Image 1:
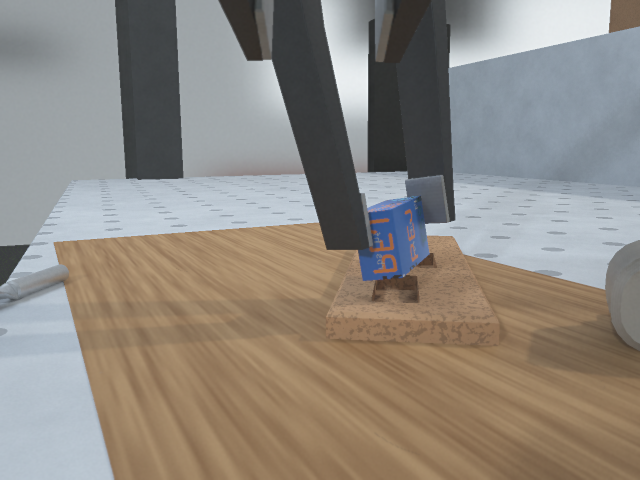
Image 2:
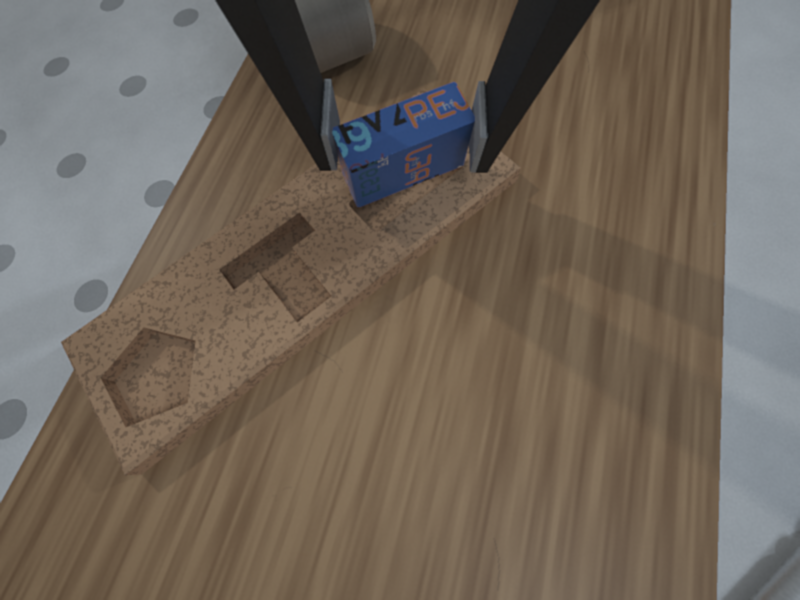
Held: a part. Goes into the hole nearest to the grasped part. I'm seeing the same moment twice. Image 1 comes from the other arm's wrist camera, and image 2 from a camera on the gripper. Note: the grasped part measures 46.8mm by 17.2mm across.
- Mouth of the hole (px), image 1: [396, 287]
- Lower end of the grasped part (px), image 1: [398, 266]
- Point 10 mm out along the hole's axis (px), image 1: [396, 265]
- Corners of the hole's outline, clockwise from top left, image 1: [376, 274], [417, 275], [419, 303], [370, 301]
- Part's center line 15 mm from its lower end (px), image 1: [393, 232]
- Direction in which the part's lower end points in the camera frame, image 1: [0.17, 0.98, 0.13]
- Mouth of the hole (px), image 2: [406, 184]
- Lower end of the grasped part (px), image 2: [403, 168]
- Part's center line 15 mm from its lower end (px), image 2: [403, 146]
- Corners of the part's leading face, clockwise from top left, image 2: [341, 172], [446, 130], [464, 165], [357, 208]
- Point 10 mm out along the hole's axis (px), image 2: [404, 168]
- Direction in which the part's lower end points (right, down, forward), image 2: [0.00, 0.23, 0.97]
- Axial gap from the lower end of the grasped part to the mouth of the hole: 9 mm
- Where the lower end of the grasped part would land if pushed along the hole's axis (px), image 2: [405, 183]
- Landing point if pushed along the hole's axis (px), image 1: [397, 287]
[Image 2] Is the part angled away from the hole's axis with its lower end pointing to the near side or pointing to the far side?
Far side
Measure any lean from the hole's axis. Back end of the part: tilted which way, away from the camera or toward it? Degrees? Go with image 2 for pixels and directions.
Toward the camera, 8°
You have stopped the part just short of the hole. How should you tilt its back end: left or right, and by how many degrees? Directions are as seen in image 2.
Left, 5°
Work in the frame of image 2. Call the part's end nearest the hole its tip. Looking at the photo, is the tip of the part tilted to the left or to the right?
To the left.
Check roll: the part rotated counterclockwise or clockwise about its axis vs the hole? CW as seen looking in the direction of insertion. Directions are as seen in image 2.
Clockwise
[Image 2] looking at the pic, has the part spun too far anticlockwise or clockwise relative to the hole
clockwise
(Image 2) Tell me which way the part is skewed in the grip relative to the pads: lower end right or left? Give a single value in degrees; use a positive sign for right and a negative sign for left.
0
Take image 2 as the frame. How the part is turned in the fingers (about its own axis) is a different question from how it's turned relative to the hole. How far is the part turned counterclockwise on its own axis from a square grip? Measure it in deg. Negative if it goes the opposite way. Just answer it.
+25
